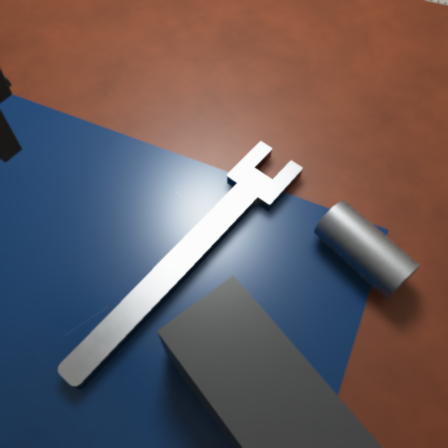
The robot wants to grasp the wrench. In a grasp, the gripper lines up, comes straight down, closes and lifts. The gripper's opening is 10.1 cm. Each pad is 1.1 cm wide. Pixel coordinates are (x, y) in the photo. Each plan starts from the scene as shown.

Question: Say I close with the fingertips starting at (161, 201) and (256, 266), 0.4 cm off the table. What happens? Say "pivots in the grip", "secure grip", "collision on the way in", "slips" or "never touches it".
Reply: secure grip

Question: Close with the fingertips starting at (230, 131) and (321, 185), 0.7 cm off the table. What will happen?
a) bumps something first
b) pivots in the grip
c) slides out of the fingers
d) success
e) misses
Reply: b

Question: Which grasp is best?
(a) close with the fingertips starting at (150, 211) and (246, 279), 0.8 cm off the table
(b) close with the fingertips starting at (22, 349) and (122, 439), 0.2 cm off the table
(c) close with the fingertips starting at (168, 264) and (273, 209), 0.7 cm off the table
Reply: (a)

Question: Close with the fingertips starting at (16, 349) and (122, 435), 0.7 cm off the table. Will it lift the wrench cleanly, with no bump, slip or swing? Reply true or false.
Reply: false

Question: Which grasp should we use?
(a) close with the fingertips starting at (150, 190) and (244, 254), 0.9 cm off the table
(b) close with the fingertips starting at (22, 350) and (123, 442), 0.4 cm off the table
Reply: (a)

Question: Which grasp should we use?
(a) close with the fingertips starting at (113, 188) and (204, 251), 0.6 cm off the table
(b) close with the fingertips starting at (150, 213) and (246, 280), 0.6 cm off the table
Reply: (b)
